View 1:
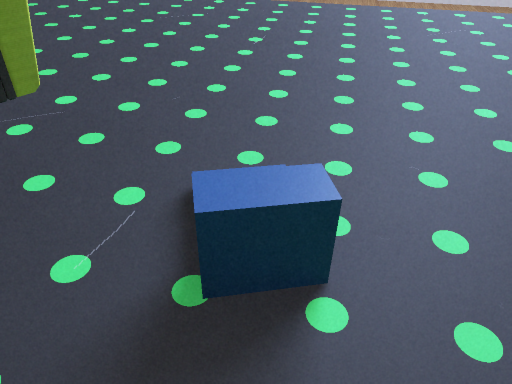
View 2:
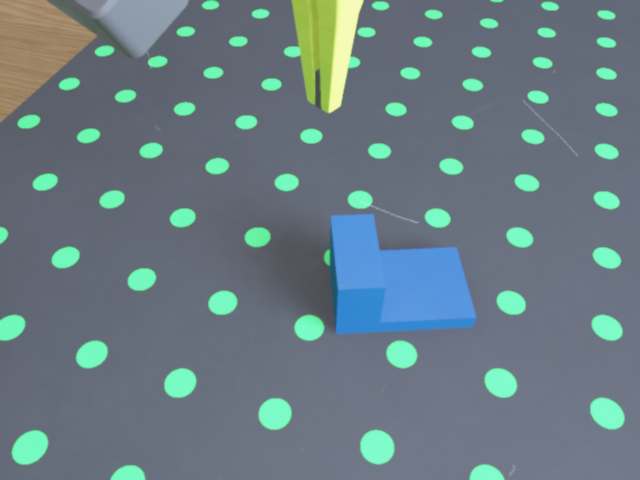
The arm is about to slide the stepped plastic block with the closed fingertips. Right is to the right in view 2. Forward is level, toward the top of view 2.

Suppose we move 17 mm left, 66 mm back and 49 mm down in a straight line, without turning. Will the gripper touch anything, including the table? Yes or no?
No
